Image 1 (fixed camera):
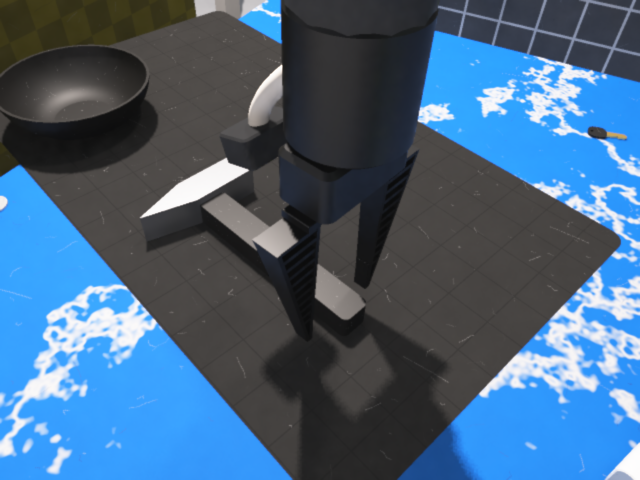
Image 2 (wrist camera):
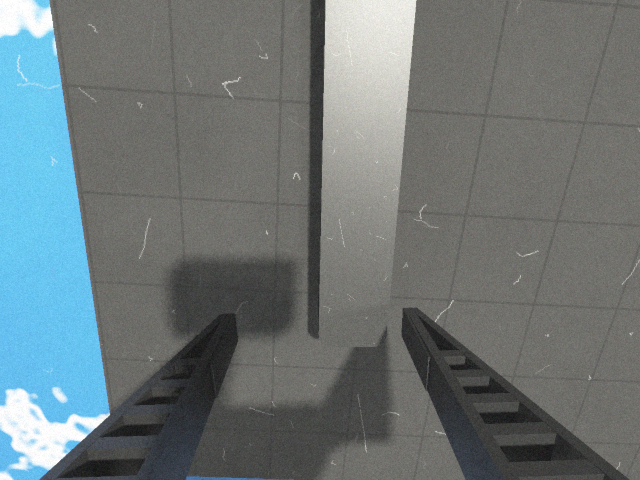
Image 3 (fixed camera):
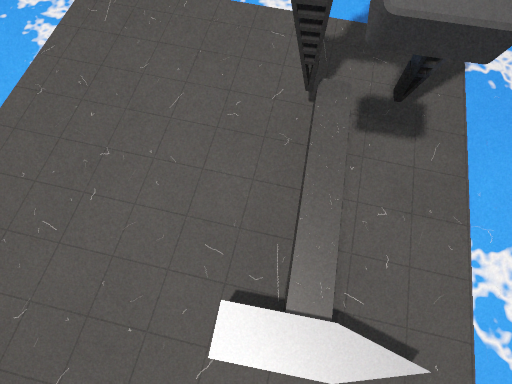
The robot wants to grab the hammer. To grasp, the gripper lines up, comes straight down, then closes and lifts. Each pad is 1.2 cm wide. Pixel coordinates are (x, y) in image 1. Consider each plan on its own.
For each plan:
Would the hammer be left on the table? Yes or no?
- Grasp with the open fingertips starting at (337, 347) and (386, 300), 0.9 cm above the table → Yes
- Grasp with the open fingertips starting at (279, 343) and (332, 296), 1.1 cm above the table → Yes
